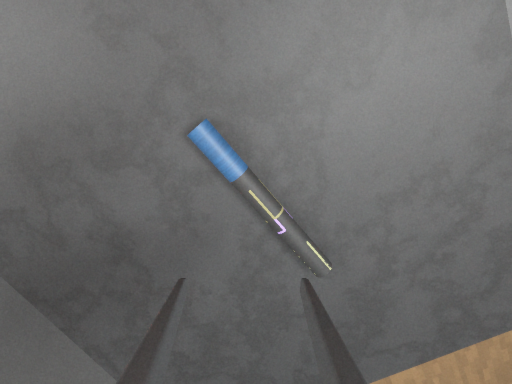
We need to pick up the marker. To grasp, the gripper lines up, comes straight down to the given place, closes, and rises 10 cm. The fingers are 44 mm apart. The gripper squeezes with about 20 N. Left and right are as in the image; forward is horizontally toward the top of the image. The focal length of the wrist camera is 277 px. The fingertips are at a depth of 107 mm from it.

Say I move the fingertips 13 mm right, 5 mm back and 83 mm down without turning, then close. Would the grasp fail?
Yes

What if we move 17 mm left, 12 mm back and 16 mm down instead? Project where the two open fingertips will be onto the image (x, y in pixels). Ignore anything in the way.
[157, 283] and [254, 283]

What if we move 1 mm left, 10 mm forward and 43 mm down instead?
[199, 213] and [284, 214]

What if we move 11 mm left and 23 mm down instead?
[171, 252] and [267, 252]

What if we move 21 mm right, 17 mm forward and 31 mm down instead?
[242, 209] and [335, 210]
